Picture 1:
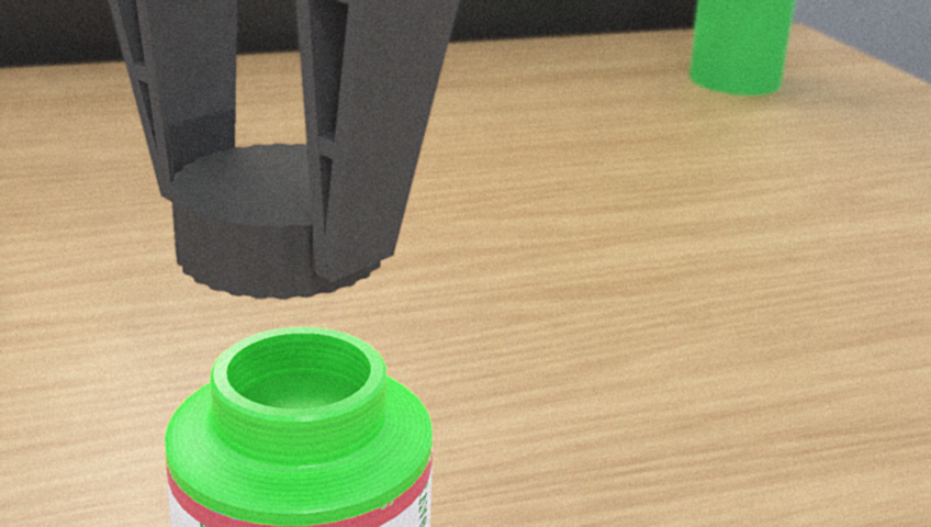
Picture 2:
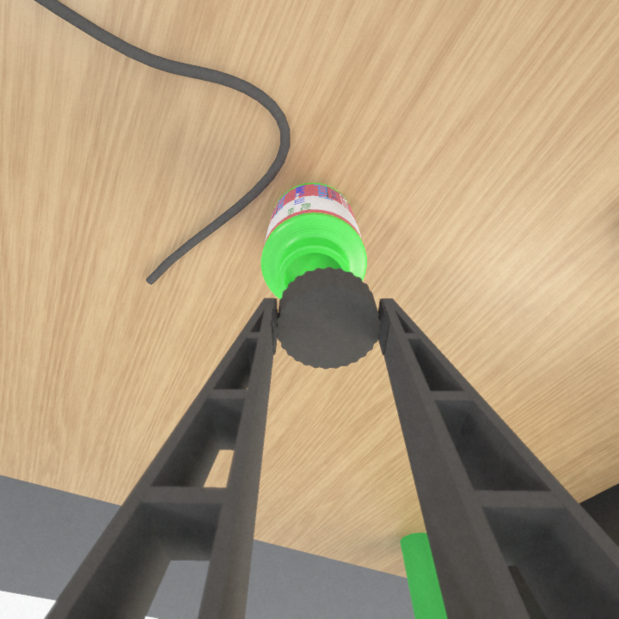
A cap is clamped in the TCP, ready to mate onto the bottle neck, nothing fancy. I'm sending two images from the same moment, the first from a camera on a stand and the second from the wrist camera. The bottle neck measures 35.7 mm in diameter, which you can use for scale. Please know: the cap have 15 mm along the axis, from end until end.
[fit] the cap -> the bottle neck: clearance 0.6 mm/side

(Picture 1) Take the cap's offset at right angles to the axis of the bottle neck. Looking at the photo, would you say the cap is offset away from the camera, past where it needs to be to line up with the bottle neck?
Yes
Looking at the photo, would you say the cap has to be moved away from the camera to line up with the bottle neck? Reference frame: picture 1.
No
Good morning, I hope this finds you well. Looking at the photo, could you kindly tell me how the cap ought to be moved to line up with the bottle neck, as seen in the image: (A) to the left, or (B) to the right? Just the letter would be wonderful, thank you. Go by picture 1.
B
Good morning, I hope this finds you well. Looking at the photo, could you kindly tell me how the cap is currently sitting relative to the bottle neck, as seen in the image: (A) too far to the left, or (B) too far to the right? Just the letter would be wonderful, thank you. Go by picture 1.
A
